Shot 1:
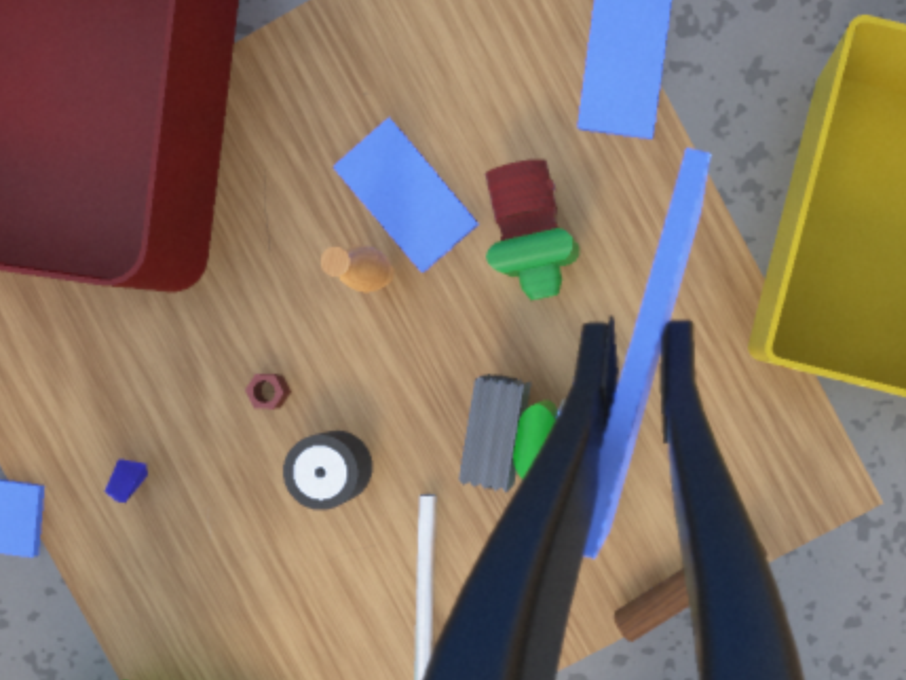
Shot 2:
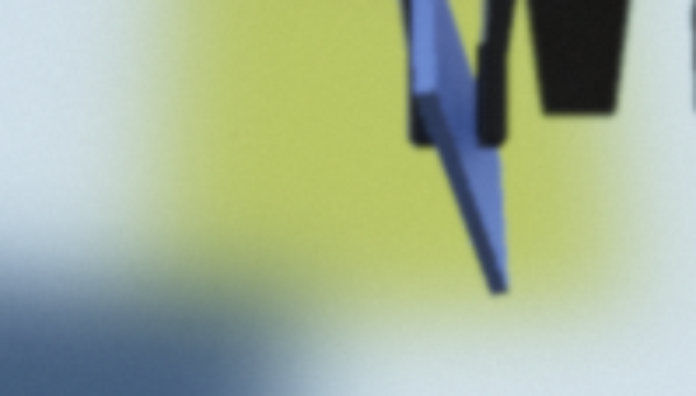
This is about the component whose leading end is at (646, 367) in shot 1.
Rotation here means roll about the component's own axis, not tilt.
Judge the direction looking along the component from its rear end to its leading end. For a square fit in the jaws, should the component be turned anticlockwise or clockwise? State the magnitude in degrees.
anticlockwise, 17 degrees
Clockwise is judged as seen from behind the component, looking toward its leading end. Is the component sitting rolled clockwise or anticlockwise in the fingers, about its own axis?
clockwise
